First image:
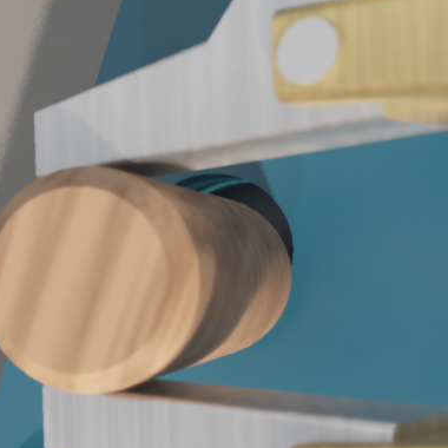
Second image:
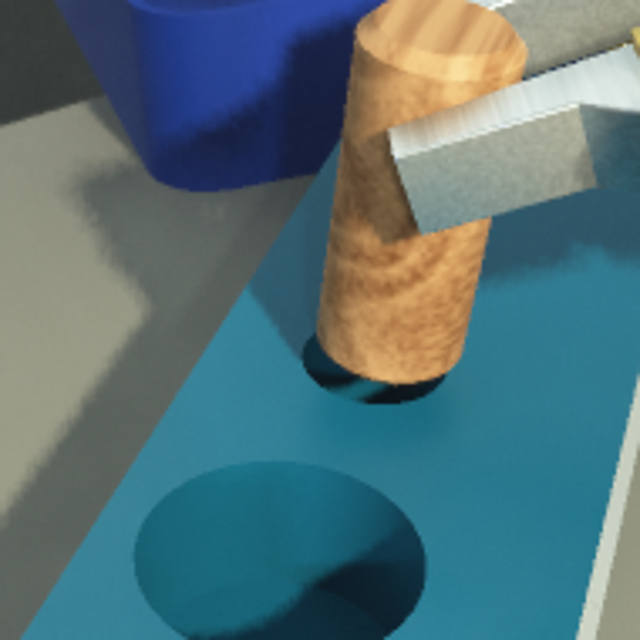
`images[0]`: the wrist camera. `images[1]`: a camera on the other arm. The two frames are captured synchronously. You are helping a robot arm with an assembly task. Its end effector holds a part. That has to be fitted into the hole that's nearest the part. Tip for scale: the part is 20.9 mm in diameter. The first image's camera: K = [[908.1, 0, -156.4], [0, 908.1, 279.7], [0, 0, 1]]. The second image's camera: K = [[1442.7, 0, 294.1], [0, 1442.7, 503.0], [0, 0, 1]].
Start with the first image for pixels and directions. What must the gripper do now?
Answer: Swing the part's tail end 2.6 degrees away from the camera, pivoting on its tip. Shift the part 3.4 mm up in the image and 1.4 mm away from the camera. Then slide it straight in.
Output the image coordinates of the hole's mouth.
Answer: (208, 251)
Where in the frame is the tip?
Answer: (207, 276)
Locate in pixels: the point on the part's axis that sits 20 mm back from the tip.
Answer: (163, 277)
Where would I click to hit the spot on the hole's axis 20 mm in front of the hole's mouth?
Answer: (159, 247)
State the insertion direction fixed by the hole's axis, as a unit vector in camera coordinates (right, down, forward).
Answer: [0.61, 0.00, 0.79]
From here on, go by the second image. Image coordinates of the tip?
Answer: (387, 348)
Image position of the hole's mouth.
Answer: (374, 359)
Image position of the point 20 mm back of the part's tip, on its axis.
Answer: (409, 226)
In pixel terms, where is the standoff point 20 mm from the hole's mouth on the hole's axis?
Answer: (388, 240)
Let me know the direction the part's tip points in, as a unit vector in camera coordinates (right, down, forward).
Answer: [-0.10, 0.74, 0.67]
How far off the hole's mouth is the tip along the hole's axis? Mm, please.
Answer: 4.5 mm
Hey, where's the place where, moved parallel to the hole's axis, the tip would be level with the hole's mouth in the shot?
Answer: (384, 374)
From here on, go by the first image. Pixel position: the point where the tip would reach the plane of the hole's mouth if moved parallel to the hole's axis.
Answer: (217, 276)
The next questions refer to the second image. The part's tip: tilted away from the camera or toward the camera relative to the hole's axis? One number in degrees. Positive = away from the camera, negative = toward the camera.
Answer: 0.0
